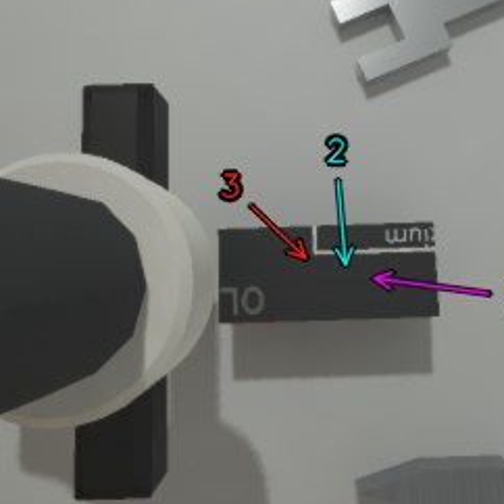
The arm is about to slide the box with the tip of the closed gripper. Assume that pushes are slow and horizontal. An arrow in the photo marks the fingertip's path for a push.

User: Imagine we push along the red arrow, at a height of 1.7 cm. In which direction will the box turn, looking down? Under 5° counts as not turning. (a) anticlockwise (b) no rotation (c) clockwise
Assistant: a
